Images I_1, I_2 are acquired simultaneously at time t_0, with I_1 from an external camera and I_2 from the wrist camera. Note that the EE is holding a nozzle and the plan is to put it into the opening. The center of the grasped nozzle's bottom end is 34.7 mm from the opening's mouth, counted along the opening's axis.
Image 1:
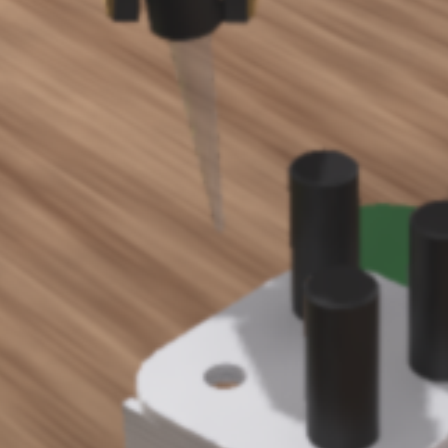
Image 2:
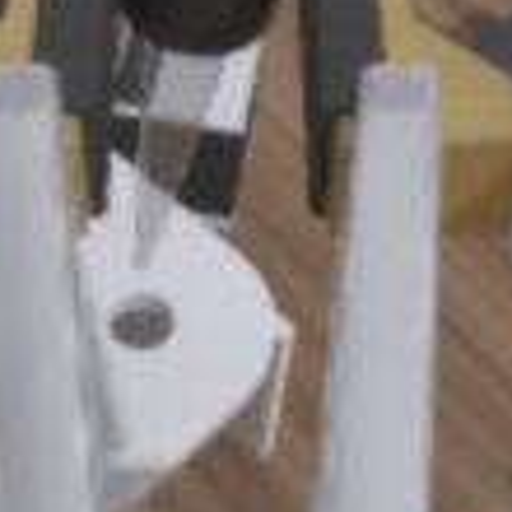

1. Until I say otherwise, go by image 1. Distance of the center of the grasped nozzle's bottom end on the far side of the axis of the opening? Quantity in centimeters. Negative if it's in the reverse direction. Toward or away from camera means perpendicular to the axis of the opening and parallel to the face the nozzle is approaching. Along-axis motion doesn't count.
1.11

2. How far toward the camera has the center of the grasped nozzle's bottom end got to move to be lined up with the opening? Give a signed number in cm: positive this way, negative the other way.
1.11

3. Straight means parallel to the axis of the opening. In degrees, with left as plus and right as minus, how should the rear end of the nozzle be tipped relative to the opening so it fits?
-6°

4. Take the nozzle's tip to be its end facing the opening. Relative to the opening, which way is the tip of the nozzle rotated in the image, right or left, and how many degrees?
Right, 6 degrees

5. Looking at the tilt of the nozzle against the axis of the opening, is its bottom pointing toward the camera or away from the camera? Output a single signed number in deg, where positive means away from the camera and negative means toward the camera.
0

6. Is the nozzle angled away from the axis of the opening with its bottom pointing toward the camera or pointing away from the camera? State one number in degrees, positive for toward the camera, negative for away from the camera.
0
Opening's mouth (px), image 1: (225, 376)
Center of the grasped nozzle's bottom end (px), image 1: (219, 229)
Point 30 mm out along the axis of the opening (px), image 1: (220, 271)
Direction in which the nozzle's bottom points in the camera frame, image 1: [0.14, 0.83, 0.54]
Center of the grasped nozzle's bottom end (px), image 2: (140, 266)
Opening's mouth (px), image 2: (141, 320)
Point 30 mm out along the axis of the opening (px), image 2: (142, 218)
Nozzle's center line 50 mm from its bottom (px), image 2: (189, 29)
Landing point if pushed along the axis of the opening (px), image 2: (139, 382)
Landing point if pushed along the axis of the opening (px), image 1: (225, 350)
